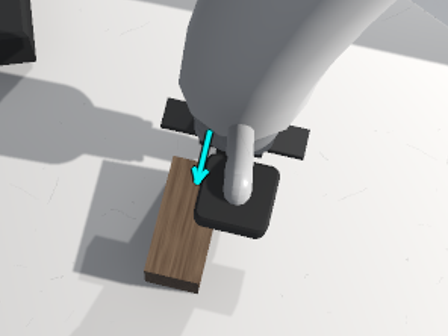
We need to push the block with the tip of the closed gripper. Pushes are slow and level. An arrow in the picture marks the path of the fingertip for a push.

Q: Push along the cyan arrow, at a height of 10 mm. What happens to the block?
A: It slides along with almost no turn.
